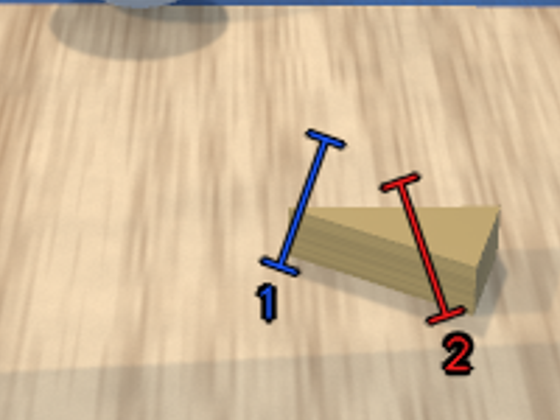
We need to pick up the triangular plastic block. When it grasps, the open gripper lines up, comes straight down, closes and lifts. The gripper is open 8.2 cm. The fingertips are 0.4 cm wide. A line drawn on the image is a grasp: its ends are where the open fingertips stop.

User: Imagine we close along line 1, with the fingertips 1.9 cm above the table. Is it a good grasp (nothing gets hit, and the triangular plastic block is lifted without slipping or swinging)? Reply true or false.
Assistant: false
